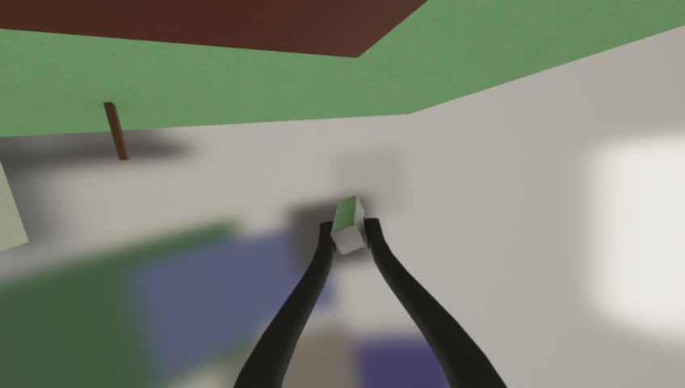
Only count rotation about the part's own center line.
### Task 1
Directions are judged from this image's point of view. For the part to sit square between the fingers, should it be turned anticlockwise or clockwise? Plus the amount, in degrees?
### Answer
Clockwise, 22°
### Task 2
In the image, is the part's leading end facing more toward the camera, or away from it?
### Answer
Away
